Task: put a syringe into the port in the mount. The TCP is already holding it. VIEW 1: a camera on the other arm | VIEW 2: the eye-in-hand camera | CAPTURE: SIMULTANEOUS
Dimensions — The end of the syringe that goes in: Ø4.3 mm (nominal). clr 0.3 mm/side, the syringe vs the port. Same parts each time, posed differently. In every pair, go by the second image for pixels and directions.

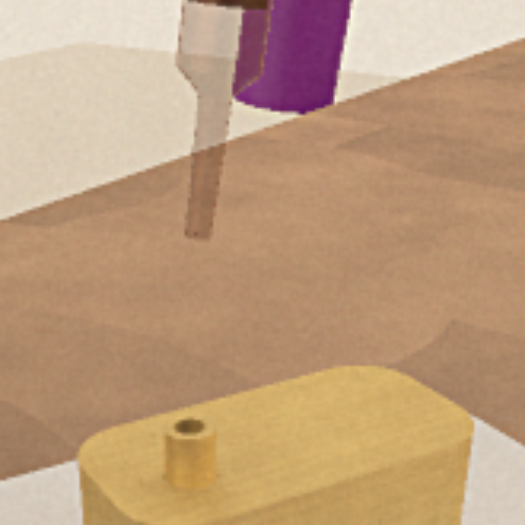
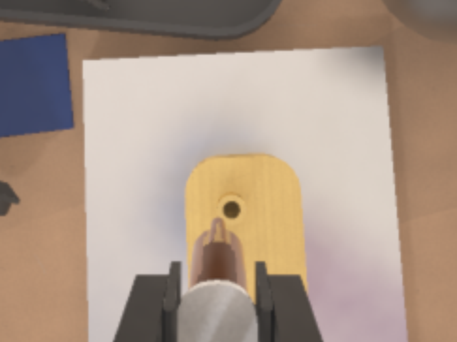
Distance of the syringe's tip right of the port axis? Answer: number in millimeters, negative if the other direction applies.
-3.8

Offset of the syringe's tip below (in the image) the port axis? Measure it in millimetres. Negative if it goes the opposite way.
0.0
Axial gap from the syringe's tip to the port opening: 29.8 mm

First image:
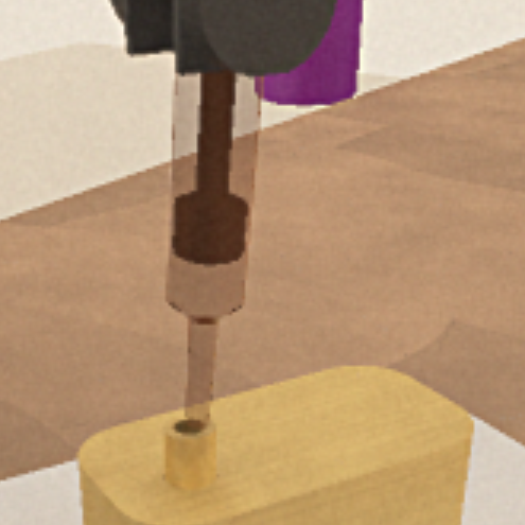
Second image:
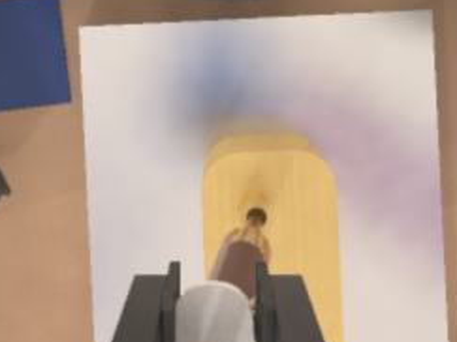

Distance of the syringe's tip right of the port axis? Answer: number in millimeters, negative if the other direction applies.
-0.7

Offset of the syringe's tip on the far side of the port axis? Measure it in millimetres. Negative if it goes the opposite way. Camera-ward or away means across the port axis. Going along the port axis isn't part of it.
1.0
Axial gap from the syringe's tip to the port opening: 0.8 mm

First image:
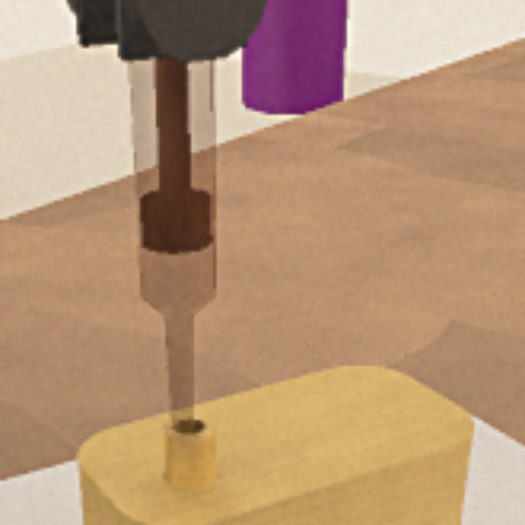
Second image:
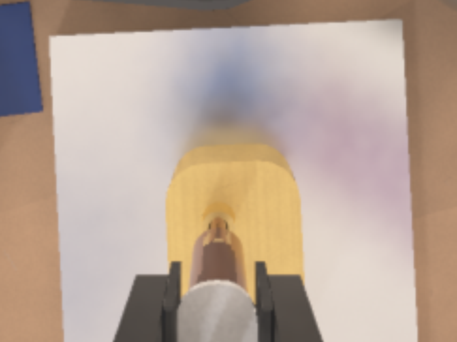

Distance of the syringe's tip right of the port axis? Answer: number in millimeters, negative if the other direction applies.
-0.1

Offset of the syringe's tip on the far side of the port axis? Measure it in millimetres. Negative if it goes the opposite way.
-1.1
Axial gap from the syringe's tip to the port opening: 0.4 mm

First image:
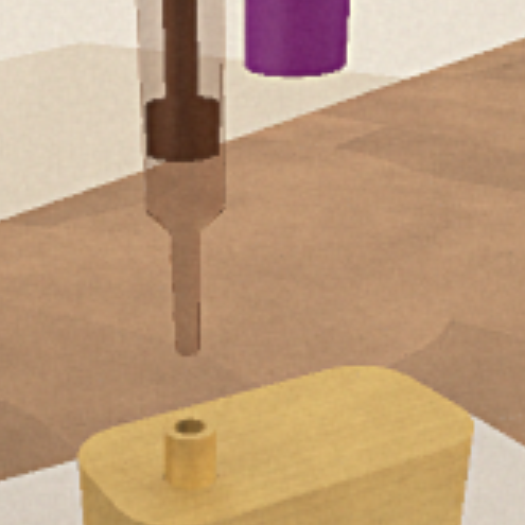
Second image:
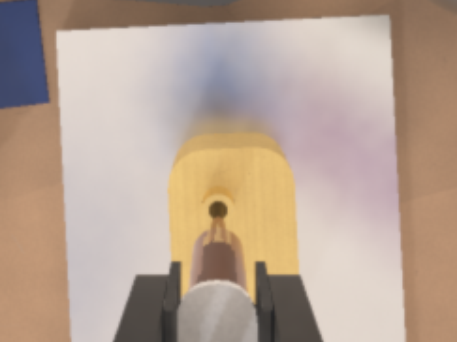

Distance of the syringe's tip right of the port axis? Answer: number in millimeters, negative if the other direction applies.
0.0

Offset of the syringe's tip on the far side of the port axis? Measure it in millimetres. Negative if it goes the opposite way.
0.0
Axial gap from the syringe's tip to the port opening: 12.1 mm

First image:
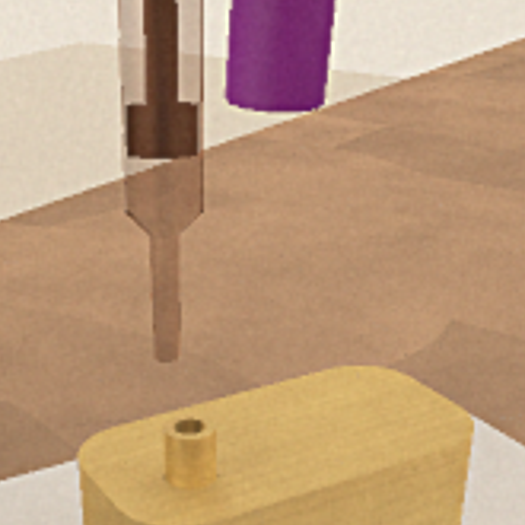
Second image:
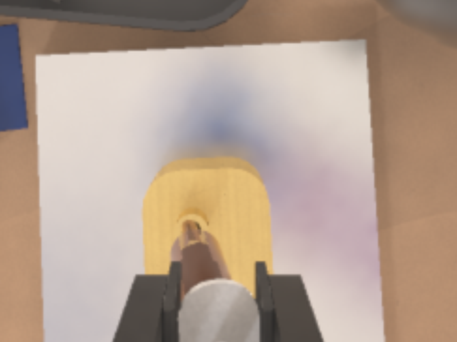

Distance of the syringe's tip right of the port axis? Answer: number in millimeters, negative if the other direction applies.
-0.2

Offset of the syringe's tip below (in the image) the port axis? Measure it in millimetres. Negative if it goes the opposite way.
-3.4
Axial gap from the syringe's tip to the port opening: 11.8 mm
